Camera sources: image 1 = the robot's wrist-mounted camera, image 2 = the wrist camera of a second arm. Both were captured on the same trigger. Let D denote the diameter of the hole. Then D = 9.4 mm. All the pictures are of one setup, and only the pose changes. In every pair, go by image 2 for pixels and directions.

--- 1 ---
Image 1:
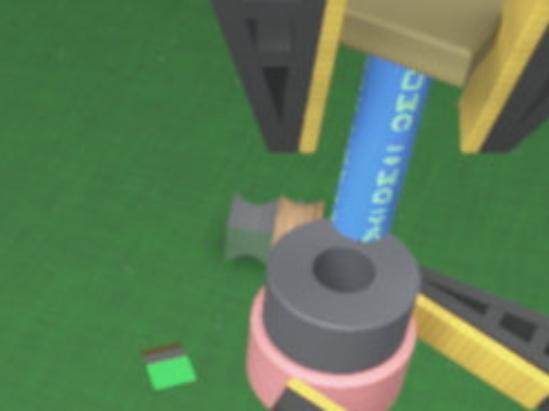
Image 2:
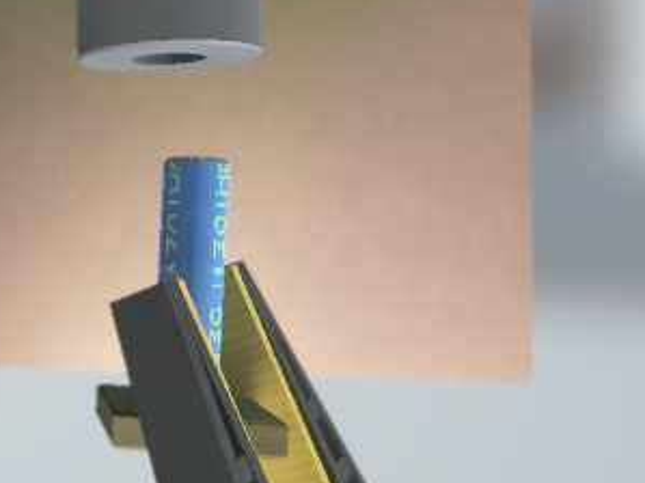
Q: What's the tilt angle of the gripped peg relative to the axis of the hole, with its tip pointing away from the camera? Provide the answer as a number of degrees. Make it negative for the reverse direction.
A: 1
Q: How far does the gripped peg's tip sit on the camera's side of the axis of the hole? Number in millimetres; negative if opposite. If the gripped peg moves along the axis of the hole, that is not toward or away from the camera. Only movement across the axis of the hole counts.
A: 1.4

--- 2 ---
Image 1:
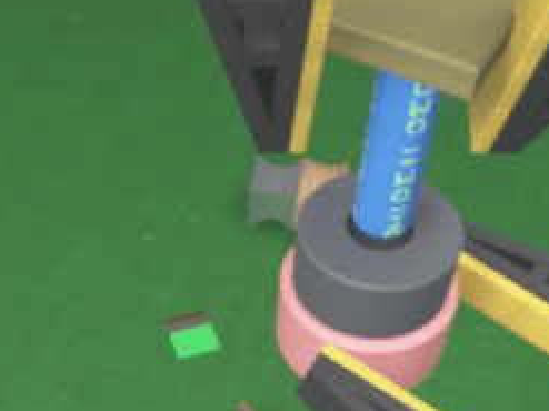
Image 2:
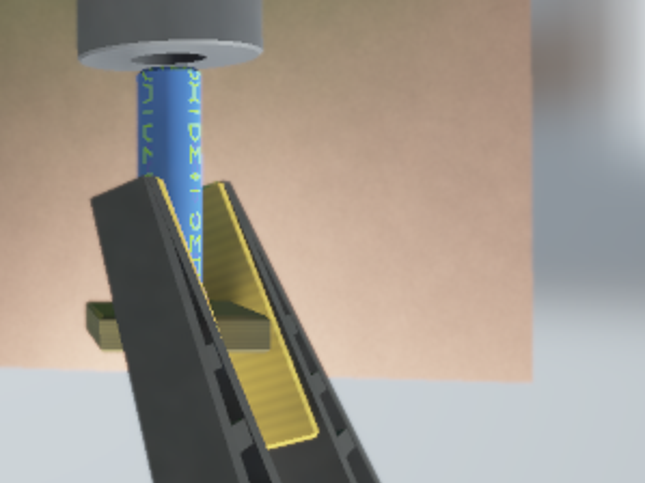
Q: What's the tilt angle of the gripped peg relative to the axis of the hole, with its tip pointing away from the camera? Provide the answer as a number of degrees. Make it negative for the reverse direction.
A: 0
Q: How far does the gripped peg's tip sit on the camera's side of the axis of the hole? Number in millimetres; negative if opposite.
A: 0.0

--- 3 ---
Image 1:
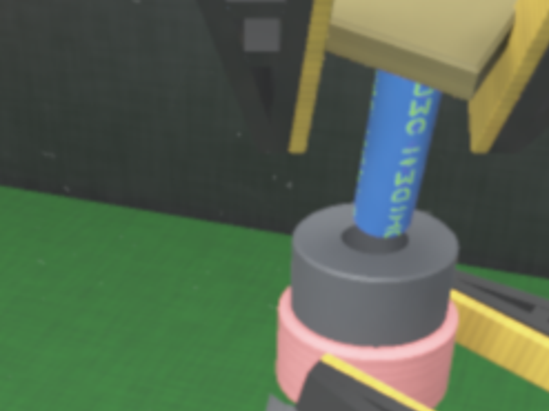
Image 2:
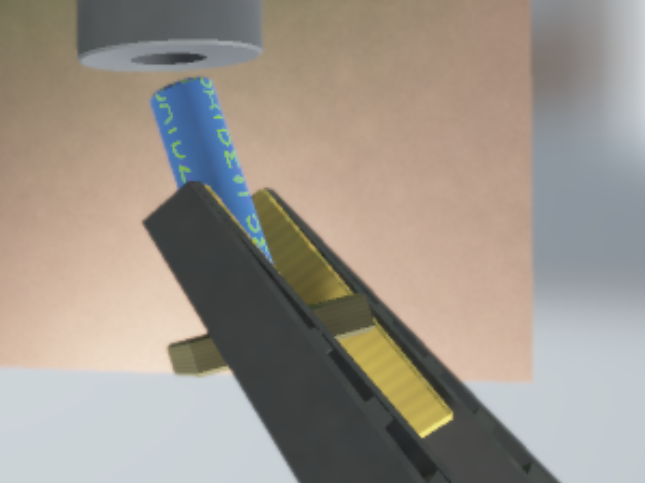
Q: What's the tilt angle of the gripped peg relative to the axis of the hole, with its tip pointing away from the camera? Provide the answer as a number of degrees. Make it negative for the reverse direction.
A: 8
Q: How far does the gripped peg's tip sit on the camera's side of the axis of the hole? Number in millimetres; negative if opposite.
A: 0.9
